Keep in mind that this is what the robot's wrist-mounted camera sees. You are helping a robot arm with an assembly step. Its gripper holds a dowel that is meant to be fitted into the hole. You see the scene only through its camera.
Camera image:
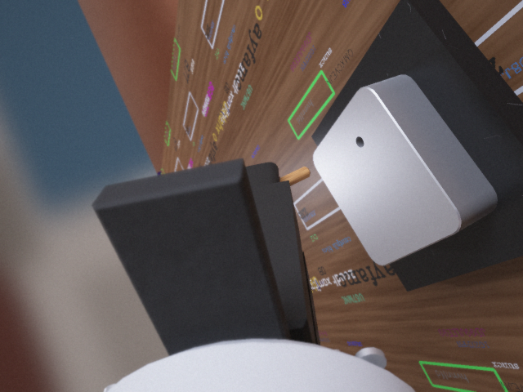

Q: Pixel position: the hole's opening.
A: [359, 142]

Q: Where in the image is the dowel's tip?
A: [308, 171]

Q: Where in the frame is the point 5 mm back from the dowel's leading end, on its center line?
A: [298, 175]

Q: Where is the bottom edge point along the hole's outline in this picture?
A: [361, 147]

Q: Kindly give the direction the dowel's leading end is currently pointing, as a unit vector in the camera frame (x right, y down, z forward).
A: [0.85, -0.41, 0.34]

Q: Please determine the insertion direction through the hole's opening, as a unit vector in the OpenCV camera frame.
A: [0.85, -0.35, 0.38]

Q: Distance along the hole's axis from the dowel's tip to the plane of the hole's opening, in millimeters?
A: 28.7 mm

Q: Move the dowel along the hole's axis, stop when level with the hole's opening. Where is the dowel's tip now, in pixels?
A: [360, 149]

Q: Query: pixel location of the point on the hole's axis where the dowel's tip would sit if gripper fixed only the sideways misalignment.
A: [306, 163]

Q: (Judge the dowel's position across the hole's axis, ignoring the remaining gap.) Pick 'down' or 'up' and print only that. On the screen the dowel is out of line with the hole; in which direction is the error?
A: down

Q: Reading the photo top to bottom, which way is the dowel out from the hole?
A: Toward the bottom

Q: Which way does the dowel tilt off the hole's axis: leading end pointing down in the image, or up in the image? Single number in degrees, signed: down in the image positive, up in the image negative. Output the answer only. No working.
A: -3

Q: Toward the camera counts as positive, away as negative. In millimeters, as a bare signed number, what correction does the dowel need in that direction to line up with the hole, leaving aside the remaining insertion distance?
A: 1.5

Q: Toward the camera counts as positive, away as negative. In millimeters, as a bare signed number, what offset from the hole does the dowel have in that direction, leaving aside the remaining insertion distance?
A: -1.5

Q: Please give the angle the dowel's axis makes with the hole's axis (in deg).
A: 4°
